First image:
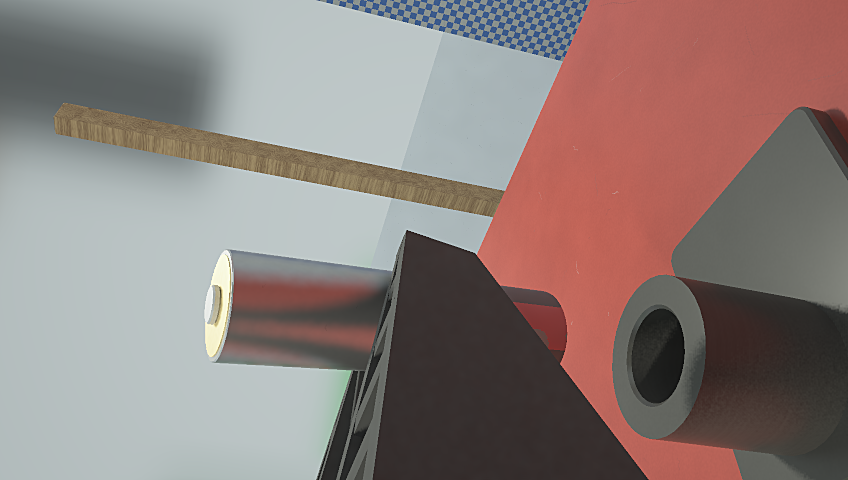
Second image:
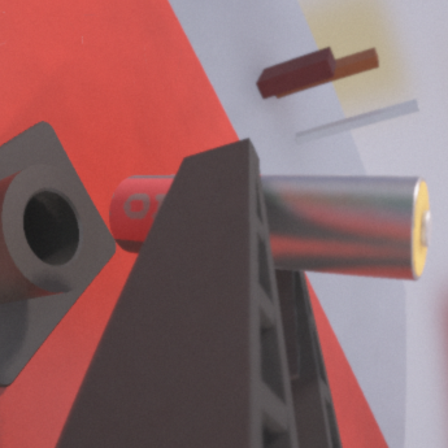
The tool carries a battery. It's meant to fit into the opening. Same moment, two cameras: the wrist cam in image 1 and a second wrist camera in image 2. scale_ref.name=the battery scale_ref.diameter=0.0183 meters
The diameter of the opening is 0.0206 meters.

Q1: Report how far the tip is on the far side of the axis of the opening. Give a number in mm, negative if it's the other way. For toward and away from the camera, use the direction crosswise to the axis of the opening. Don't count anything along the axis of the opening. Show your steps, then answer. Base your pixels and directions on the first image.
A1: The first image: tip at [539, 335], opening at [653, 354]
The second image: tip at [135, 214], opening at [54, 227]
Let g be the gap along the axis, d the offset away from the first image's camera, and s the offset downward in the first image
s ≈ -0.4 mm
In the first image it looks 22.4 mm out along the axis: 0.85 g + 0.53 d = 22.4
In the second image it looks 2.7 mm across the axis (down is positive): -0.96 d - 0.28 s = 2.7
Solving: g = 28.0 mm, d = -2.7 mm
Final answer: -2.7
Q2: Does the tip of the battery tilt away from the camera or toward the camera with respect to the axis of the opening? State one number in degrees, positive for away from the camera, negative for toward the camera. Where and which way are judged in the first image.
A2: 15
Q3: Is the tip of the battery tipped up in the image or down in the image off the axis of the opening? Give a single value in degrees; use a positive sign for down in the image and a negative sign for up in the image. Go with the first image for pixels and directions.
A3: -3
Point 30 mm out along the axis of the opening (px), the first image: [525, 335]
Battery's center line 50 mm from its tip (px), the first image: [306, 313]
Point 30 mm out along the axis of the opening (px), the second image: [139, 201]
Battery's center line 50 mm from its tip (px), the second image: [342, 224]
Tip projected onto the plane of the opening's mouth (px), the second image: [56, 237]
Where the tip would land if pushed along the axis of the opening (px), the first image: [660, 354]
